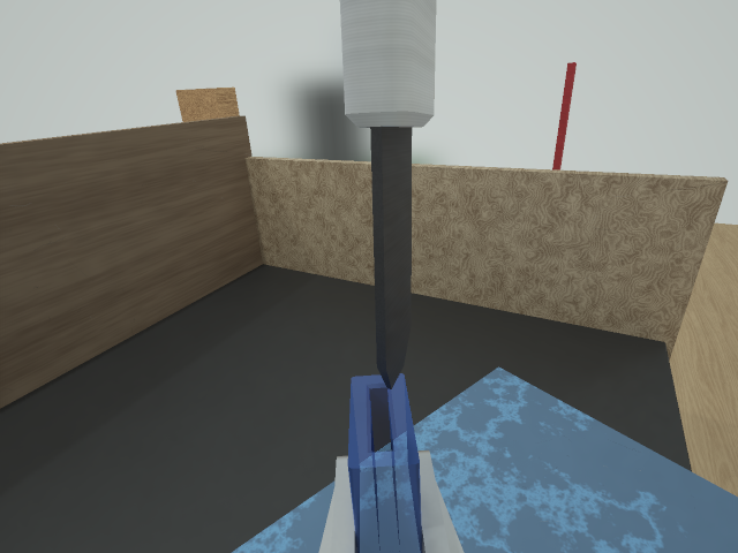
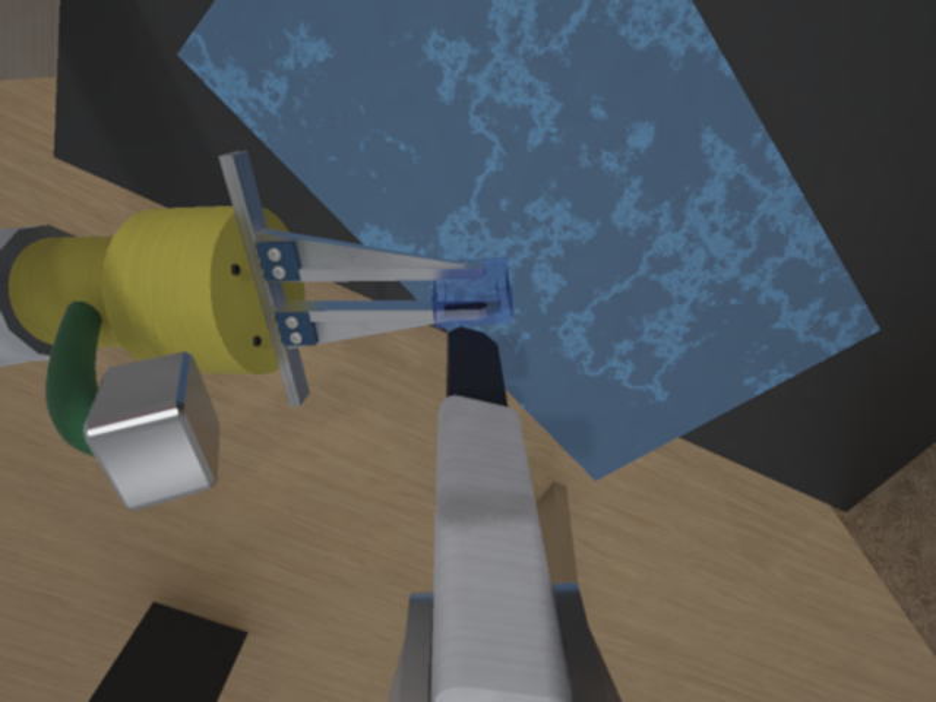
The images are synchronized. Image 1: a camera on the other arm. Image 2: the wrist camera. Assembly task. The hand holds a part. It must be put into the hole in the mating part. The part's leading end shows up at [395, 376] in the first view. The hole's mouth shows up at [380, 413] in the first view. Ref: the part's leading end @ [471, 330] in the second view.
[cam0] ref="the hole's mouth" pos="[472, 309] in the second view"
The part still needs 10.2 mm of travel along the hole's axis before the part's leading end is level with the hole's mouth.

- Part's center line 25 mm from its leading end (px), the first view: [394, 269]
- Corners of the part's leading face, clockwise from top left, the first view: [399, 365], [403, 366], [391, 389], [387, 388]
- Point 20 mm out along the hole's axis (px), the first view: [374, 336]
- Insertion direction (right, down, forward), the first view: [0.07, 0.94, 0.34]
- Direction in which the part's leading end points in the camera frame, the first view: [0.03, 0.95, 0.32]
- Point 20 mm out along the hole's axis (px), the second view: [474, 332]
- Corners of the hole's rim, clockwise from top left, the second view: [444, 306], [500, 302], [500, 312], [445, 316]
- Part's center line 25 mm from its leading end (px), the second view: [474, 364]
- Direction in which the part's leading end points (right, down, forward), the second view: [-0.03, -0.51, 0.86]
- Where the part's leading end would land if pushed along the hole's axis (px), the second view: [470, 318]
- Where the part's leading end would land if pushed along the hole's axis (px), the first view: [397, 415]
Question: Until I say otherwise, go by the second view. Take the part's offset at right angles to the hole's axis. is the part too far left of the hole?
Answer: yes
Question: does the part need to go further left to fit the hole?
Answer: no
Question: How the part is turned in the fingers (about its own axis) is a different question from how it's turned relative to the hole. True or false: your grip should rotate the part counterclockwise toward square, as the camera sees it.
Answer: True
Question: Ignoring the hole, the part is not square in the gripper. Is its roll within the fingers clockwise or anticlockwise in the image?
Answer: Clockwise
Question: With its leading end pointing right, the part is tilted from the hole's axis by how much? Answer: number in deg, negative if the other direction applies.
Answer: -1
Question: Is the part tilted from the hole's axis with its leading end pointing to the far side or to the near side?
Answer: Near side
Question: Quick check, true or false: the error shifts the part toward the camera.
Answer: False
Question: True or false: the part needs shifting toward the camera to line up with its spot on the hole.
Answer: True
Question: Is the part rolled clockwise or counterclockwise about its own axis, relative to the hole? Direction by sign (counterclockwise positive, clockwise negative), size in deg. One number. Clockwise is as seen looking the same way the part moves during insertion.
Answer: -21
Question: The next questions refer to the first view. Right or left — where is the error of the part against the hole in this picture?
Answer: Right
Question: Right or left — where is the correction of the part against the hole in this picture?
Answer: Left
